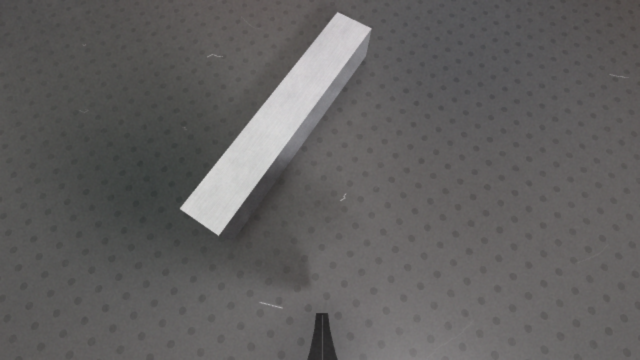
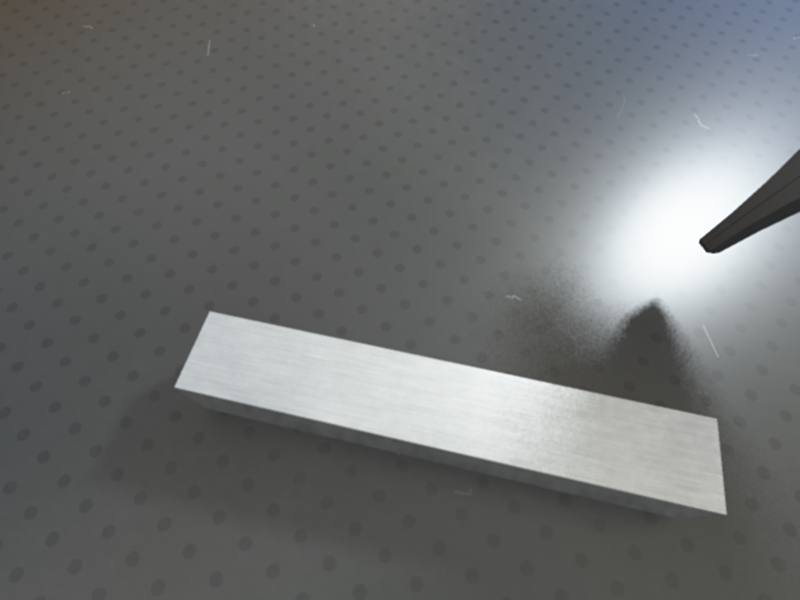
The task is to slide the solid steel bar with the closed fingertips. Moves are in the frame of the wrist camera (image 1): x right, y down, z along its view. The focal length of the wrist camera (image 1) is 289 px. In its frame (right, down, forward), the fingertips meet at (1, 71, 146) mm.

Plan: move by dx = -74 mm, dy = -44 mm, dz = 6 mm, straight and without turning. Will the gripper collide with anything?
No
